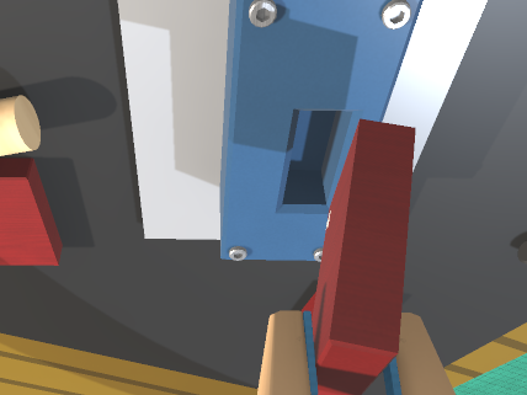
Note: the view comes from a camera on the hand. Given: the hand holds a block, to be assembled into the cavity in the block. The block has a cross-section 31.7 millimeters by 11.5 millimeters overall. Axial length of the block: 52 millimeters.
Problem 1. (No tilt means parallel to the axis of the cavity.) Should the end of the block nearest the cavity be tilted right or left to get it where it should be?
left
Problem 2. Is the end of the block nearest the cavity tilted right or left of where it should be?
right
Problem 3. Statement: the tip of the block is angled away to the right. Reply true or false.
true
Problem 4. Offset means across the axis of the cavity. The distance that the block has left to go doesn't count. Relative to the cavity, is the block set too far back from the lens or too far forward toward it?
Too far forward toward the lens, 11.9 mm.
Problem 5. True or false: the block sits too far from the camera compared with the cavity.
False
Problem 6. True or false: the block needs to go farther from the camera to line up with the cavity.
True
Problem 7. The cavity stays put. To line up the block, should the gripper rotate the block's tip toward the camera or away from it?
Rotate the tip 3° away from the camera.
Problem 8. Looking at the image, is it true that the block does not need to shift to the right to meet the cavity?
Yes
